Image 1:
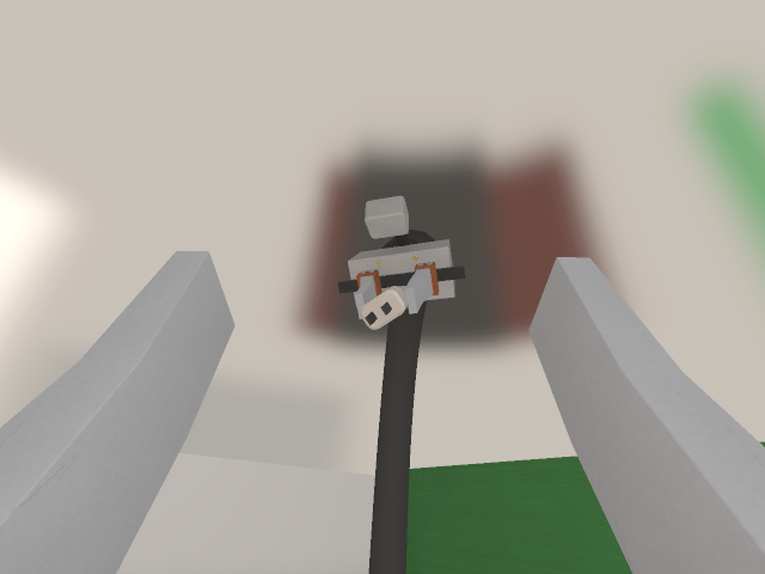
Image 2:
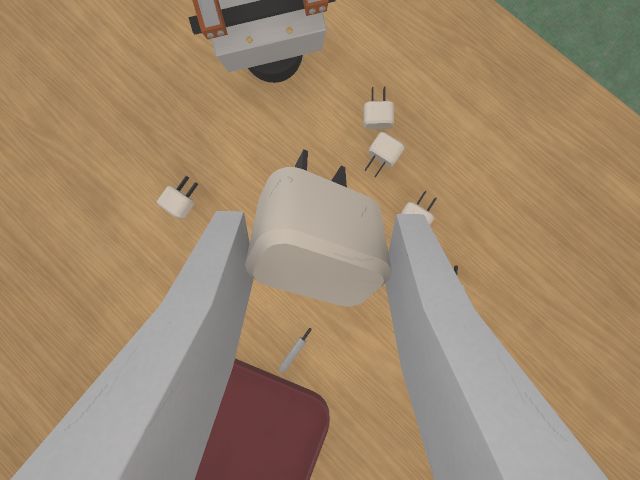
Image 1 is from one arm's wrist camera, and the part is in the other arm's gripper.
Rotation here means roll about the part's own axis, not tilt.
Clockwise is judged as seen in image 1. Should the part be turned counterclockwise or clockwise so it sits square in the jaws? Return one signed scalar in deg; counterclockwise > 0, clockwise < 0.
-26.1

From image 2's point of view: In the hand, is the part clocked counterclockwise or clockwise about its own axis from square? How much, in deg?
Clockwise, 26.1°

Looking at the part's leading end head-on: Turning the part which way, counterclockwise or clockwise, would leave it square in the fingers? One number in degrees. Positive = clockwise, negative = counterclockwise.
26.1

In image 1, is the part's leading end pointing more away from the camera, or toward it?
Toward
